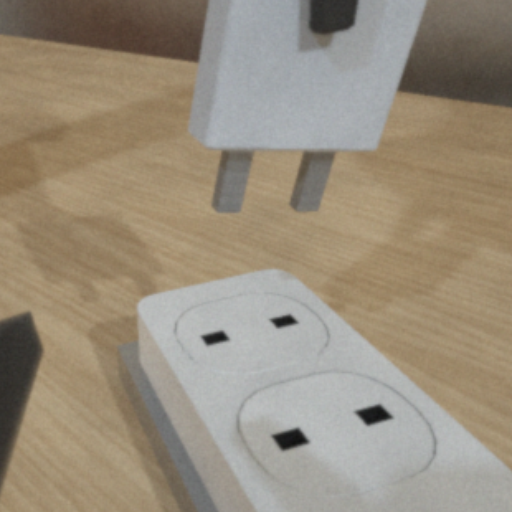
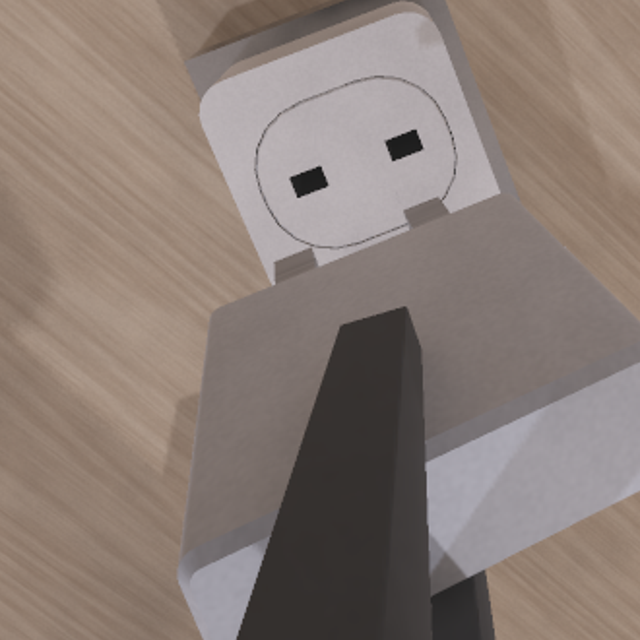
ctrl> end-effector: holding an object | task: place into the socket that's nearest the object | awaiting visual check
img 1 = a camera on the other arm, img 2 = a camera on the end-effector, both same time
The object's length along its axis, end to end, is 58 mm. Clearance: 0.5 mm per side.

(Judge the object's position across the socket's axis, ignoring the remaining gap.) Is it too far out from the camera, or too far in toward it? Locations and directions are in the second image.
Too far in toward the camera, 1 mm.
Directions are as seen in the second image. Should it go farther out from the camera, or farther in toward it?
Farther out from the camera, 1 mm.
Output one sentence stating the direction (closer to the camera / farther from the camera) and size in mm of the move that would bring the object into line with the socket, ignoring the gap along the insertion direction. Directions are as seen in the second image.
Move it 1 mm farther from the camera.
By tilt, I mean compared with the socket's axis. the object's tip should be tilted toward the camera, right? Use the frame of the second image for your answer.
yes
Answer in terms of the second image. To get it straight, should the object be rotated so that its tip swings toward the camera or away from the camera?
Toward the camera
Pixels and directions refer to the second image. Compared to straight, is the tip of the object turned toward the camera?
No
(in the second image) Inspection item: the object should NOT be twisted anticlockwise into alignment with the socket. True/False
False
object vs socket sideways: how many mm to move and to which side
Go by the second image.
1 mm, left
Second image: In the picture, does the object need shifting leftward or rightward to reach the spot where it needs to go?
It needs shifting leftward.
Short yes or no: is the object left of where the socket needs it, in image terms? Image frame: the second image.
No
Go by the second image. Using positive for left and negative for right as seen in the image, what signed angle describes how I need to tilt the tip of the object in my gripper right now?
-9°
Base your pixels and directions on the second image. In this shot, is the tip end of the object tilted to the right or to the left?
It's tilted to the left.
